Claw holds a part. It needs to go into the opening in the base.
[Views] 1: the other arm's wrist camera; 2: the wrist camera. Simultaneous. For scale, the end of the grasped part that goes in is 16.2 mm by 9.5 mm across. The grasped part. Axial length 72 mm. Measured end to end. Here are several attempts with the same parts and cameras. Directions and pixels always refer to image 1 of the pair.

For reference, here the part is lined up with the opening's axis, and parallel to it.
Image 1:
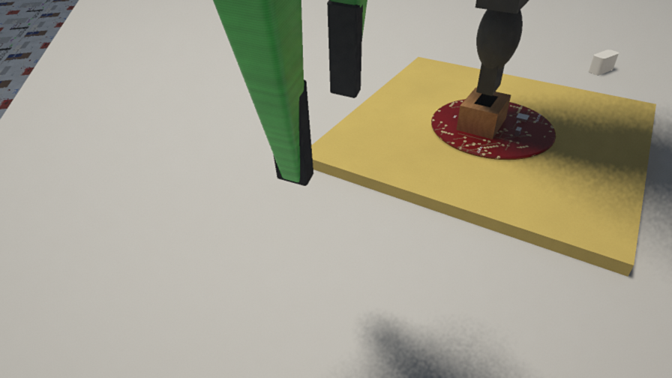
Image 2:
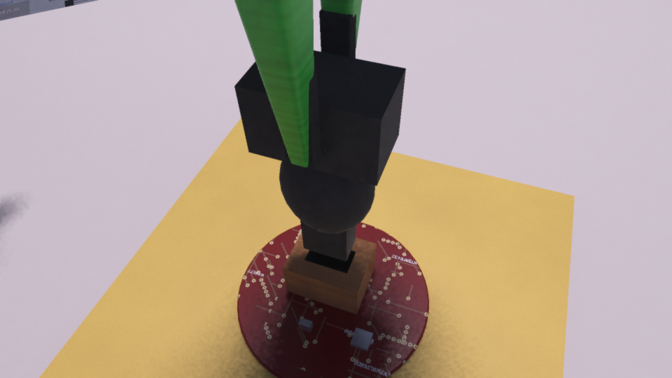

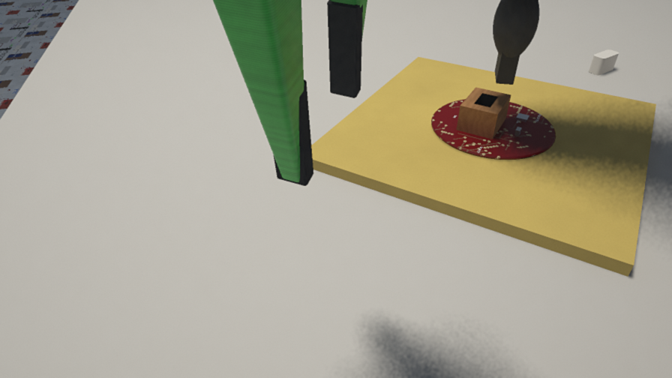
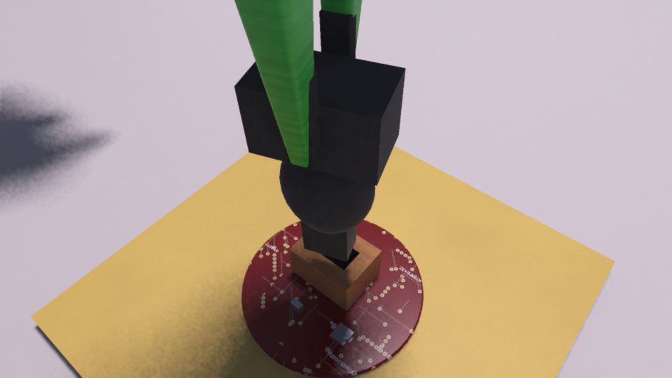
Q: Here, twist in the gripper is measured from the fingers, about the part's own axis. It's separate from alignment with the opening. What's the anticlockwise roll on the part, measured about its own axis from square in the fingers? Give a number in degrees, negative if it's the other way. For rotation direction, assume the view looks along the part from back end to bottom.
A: 0
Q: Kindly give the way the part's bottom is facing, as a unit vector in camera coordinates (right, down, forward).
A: [0.02, 0.79, 0.61]

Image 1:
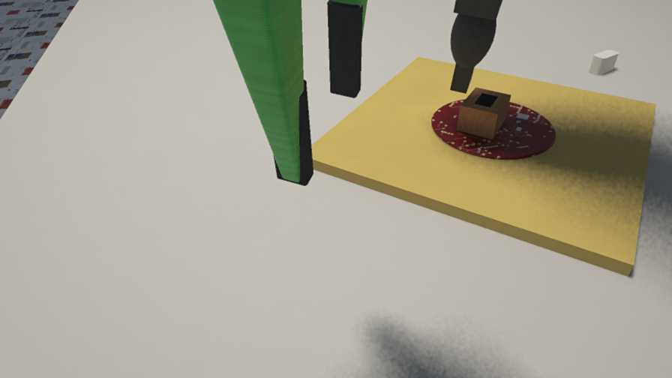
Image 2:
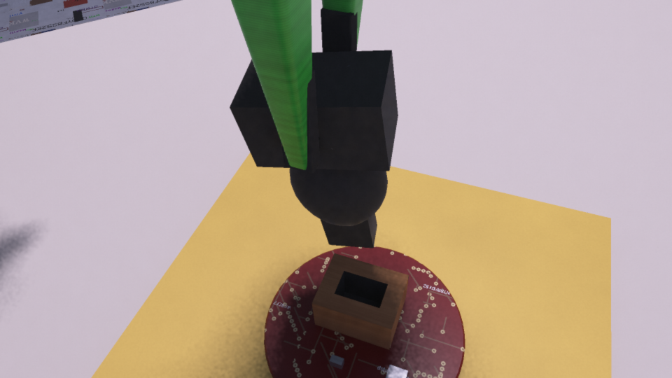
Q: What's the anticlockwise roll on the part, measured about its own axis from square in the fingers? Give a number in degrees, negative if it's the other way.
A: 9
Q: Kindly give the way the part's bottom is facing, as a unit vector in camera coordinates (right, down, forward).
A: [-0.02, 0.71, 0.71]

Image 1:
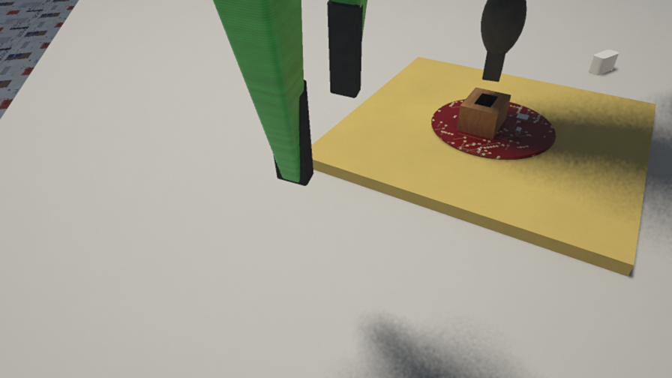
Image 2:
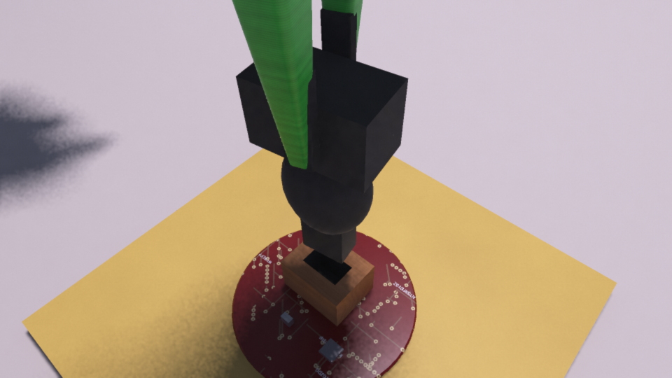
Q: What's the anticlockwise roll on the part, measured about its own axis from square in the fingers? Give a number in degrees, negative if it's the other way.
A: -11
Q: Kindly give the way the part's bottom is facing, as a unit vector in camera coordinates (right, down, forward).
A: [0.01, 0.80, 0.60]
